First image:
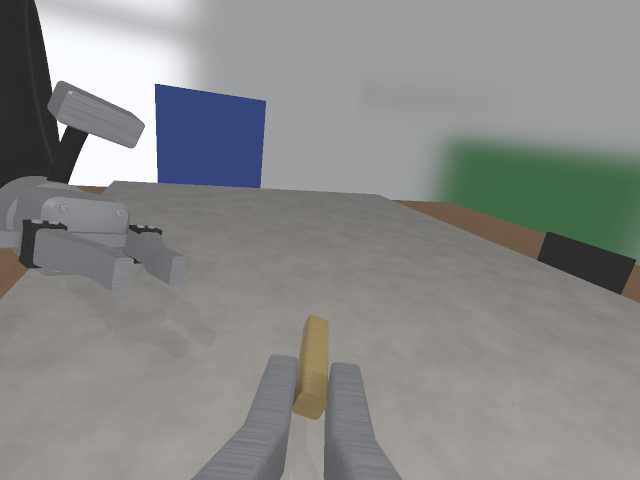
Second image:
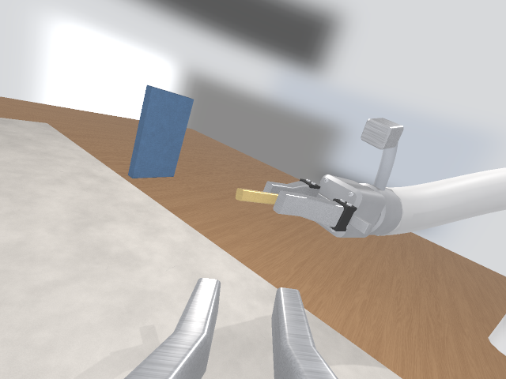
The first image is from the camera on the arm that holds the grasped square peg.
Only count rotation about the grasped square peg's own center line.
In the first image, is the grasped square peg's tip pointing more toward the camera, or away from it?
Away

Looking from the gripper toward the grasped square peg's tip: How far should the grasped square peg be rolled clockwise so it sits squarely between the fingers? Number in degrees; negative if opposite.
-16

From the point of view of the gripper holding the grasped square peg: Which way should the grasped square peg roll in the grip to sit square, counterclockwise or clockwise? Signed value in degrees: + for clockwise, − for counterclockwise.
-16

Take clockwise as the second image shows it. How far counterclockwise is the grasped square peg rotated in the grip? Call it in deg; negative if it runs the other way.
+16

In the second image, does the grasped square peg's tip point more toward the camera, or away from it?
Toward

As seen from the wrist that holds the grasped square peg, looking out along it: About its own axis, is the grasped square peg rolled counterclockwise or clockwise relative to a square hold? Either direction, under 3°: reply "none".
Clockwise
